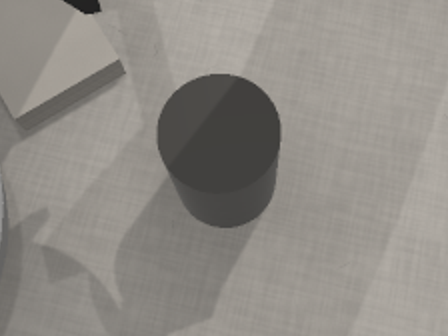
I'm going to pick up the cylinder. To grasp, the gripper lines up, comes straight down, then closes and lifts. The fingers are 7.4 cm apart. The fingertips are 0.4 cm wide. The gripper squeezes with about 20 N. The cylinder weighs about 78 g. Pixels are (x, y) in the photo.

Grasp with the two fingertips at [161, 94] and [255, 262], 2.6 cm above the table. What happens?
It's held firmly, and lifts cleanly.
